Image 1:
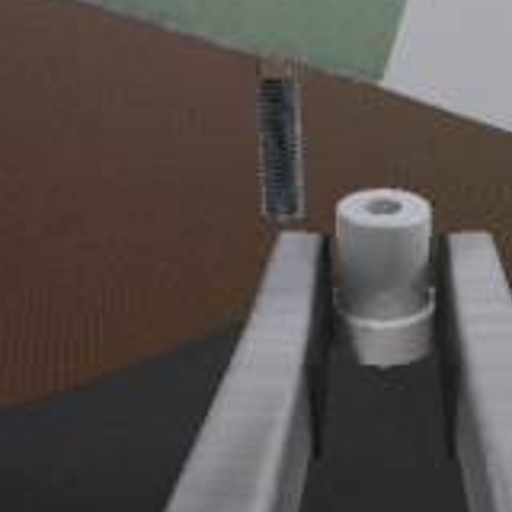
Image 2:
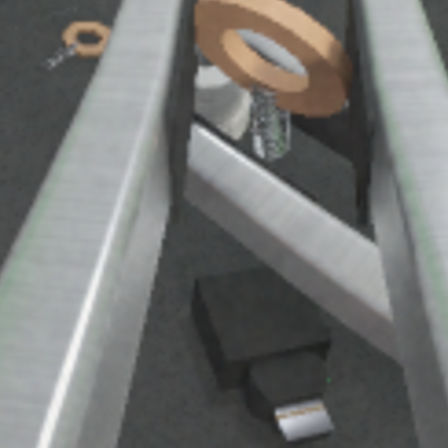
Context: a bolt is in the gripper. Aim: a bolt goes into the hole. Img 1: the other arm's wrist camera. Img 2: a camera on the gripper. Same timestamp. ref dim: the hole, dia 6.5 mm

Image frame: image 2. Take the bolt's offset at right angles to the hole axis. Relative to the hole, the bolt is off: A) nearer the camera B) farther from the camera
A

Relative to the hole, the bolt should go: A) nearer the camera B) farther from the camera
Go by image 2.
B

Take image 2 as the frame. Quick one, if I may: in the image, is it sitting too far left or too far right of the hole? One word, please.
right

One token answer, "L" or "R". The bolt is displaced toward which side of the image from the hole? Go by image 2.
R

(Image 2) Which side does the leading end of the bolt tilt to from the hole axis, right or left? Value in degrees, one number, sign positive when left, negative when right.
-2
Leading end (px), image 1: (283, 212)
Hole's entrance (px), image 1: (382, 206)
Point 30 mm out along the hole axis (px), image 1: (381, 40)
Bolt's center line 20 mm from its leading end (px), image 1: (277, 79)
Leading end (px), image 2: (270, 145)
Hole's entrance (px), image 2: (205, 53)
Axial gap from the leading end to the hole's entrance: 11 mm
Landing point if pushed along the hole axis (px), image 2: (267, 168)
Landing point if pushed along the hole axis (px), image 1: (286, 276)
